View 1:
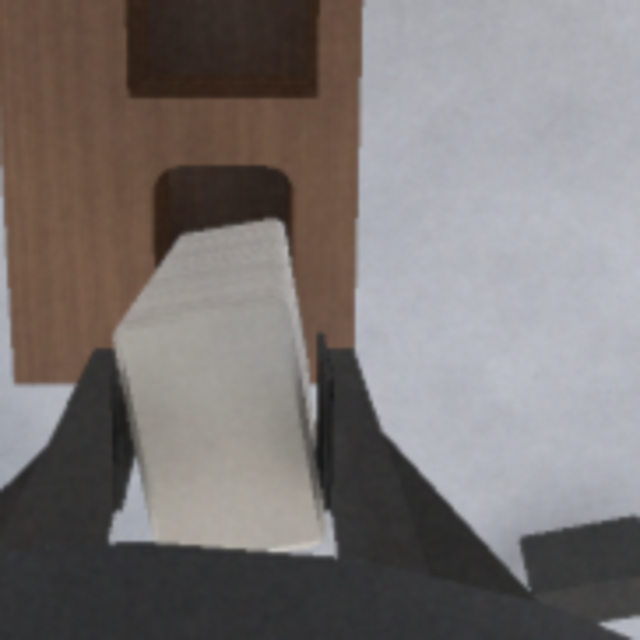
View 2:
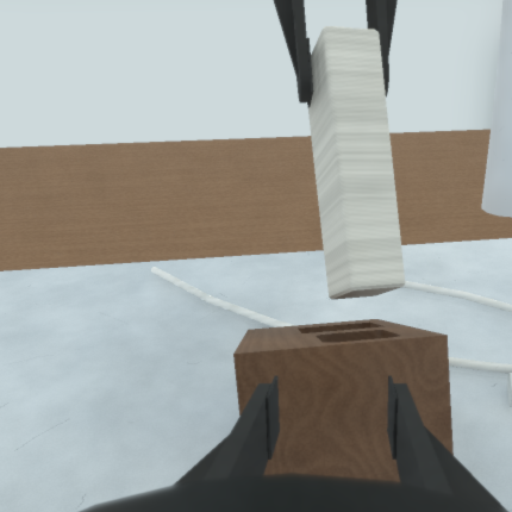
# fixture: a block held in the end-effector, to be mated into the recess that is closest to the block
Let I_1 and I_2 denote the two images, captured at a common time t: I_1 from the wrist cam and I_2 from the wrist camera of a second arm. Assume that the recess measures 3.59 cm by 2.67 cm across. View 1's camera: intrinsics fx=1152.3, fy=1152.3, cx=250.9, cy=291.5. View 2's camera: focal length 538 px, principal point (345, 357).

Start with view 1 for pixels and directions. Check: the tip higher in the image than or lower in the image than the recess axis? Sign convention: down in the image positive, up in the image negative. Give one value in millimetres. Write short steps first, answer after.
Tip at (242, 304), recess at (223, 259)
Gap along the axis ≈ 14.8 mm
Pushed straight in, it lands at (243, 282)
Its miss has a component of 23.6 px down in the image
Scale that way ≈ 5.06 px/mm
Offset = 23.6 / 5.06 = 4.7 mm
=> 4.7
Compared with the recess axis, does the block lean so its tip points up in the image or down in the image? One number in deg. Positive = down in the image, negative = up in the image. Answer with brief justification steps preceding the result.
Tip at (242, 304)
50 mm back along its center line: (232, 367)
If it were straight, that would be at (240, 404)
The difference has a component of 36.2 px up in the image
At about 6.87 px/mm, that's 36.2 / 6.87 = 5.3 mm
Its rear end leans asin(5.3 / 50) = 6° that way, so its tip points down in the image
=> 6
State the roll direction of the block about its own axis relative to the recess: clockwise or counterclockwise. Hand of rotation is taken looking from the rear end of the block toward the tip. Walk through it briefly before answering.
Across its tip, its midline runs from (195, 312) to (290, 295)
Matched to the recess, that would run from (194, 303) to (291, 304)
So it's rolled about 10° counterclockwise
=> counterclockwise
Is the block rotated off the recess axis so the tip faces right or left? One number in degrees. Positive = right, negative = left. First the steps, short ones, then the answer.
Tip at (242, 304)
50 mm back along its center line: (232, 367)
If it were straight, that would be at (240, 404)
The difference has a component of 7.5 px left
At about 7.29 px/mm, that's 7.5 / 7.29 = 1.0 mm
Its rear end leans asin(1.0 / 50) = 1° that way, so its tip points right
=> 1
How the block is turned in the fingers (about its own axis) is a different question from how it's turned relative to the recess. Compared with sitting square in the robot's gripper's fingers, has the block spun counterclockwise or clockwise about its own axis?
counterclockwise
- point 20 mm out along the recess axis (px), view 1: (221, 286)
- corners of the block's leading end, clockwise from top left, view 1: (181, 239), (278, 222), (303, 367), (208, 383)
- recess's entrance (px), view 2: (355, 335)
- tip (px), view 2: (365, 293)
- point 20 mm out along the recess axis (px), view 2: (351, 279)
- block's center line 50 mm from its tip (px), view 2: (349, 148)
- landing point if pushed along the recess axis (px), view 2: (368, 335)
